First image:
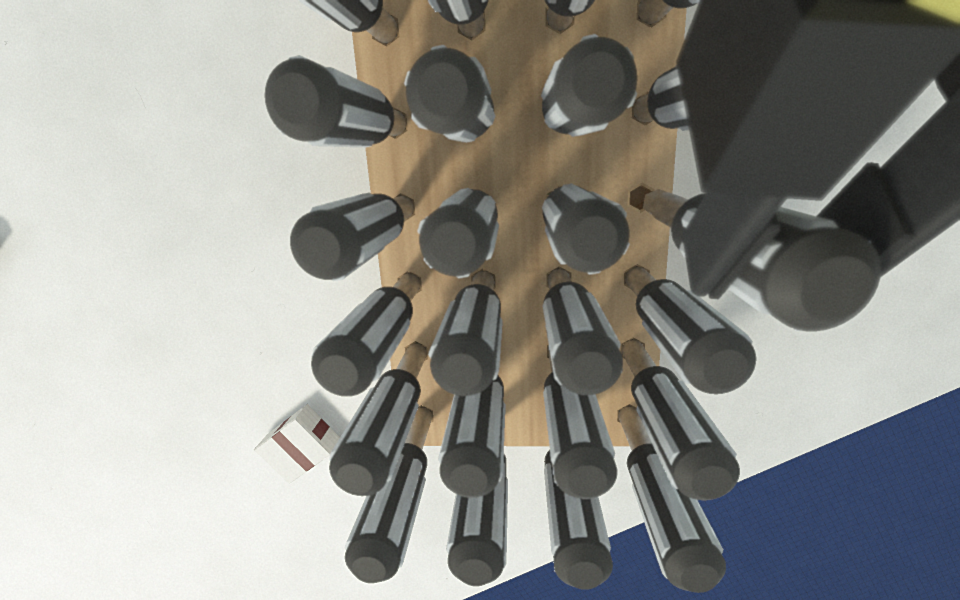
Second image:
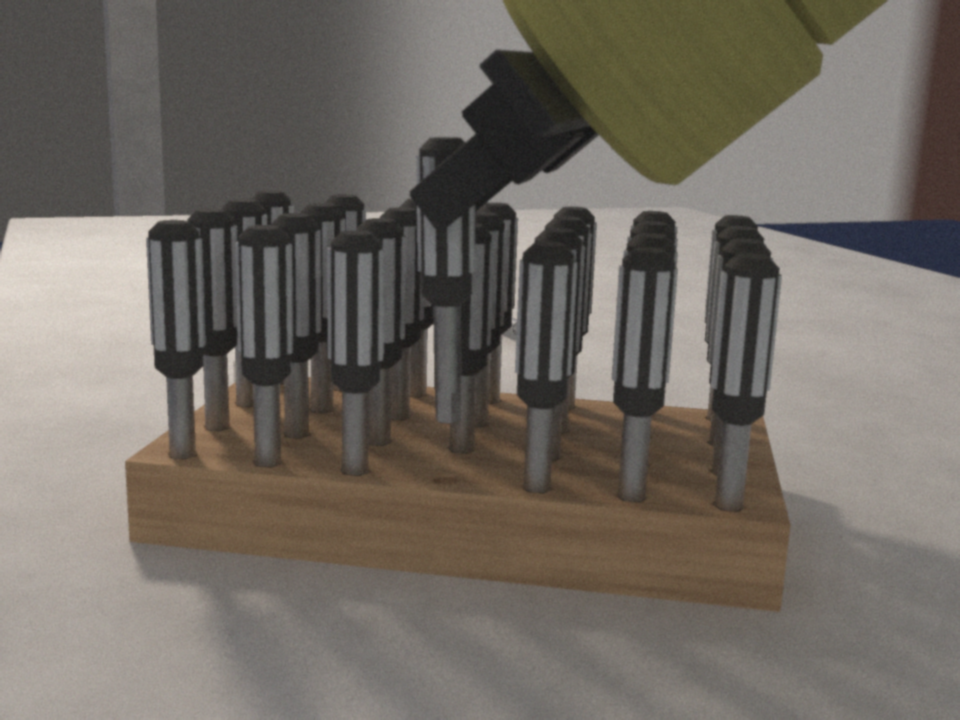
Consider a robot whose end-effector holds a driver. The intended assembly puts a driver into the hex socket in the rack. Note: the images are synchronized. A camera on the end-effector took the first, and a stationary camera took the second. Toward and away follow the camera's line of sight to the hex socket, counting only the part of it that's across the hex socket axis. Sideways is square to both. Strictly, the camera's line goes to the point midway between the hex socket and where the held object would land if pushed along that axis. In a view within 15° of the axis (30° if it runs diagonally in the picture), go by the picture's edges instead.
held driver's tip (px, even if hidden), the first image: (655, 202)
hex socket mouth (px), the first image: (641, 197)
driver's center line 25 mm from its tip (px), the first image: (683, 215)
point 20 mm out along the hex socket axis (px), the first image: (658, 204)
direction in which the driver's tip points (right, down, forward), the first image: [0.07, -0.34, 0.94]
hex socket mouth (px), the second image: (445, 478)
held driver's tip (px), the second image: (448, 420)
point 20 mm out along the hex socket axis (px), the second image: (446, 417)
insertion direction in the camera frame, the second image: [-0.03, 0.96, 0.26]
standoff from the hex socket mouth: 19.0 mm
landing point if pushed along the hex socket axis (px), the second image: (446, 478)
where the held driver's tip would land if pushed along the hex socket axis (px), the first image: (639, 196)

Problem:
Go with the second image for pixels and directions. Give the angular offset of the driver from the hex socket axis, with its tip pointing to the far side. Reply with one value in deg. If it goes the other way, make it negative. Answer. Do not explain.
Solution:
-0.3

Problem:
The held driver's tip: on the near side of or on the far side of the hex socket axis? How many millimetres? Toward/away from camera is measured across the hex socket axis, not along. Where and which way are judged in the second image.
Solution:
0.5 mm to the far side

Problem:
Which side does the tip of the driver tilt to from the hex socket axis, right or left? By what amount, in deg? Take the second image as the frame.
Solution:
2.0 degrees right

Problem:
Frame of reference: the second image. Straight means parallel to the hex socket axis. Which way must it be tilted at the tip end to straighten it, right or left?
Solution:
left

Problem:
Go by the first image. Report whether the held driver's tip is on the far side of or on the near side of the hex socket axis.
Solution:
near side

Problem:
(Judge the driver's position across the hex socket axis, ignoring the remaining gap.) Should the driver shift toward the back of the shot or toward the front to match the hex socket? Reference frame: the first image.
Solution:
Toward the back
